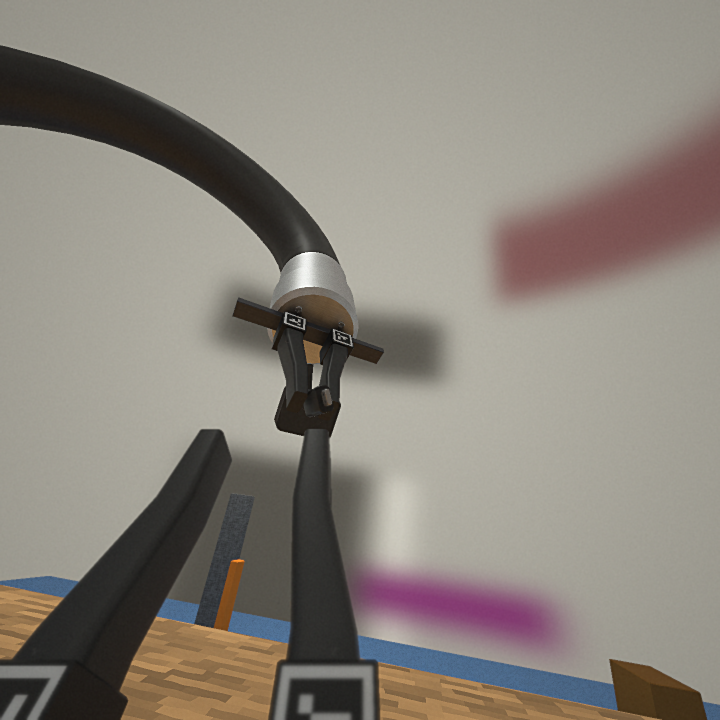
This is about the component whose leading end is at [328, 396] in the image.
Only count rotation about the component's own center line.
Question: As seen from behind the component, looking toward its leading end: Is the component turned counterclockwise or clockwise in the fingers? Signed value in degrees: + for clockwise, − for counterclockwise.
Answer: 27

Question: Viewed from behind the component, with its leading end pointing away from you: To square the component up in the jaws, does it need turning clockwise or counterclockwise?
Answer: Counterclockwise

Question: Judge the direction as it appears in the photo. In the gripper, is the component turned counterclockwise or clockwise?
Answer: Counterclockwise

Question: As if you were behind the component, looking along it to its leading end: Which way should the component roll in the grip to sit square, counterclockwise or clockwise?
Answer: Counterclockwise
